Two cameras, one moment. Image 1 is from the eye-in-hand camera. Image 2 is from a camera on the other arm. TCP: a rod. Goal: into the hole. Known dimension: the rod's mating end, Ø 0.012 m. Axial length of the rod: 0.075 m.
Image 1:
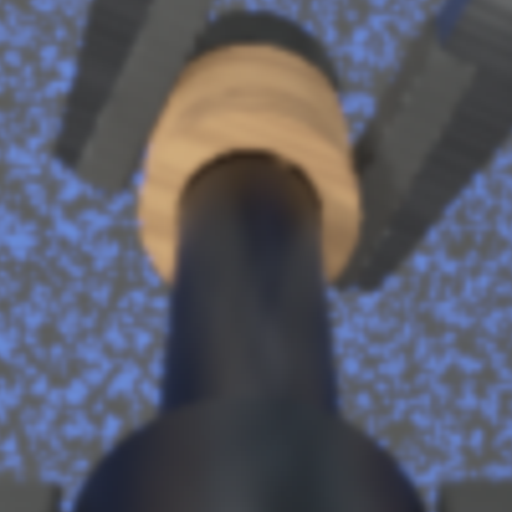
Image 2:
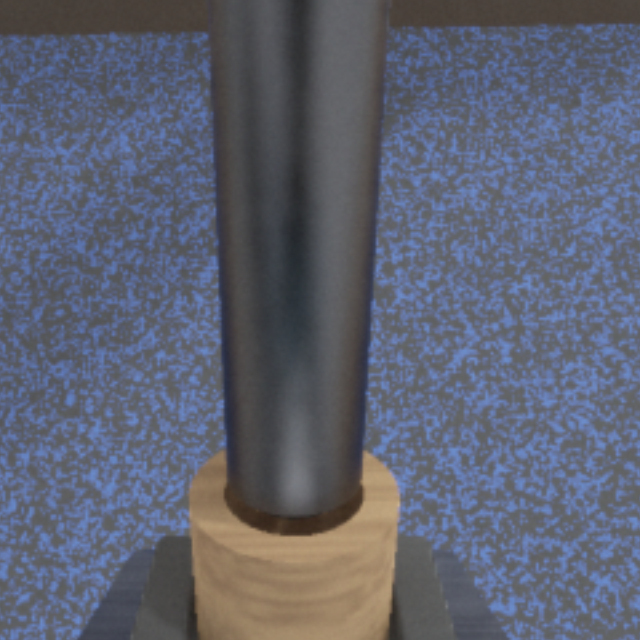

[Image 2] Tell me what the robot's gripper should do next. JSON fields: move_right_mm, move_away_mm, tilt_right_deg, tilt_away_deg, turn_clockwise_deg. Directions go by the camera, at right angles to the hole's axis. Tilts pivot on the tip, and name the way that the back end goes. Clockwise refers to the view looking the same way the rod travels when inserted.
{"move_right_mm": 0.0, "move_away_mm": 0.0, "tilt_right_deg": 0, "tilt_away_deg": 0, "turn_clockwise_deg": 0}
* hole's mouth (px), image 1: x=249, y=216
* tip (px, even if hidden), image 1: x=249, y=217
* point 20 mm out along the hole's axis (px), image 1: x=249, y=326
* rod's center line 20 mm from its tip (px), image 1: x=249, y=326
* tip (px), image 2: x=294, y=489
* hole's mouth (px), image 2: x=294, y=490
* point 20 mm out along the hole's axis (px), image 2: x=295, y=282
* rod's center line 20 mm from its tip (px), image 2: x=296, y=281
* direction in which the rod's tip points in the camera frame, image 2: [-0.01, 0.88, 0.47]
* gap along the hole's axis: 0.2 mm
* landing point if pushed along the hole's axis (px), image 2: x=294, y=490
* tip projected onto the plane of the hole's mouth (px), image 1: x=249, y=216
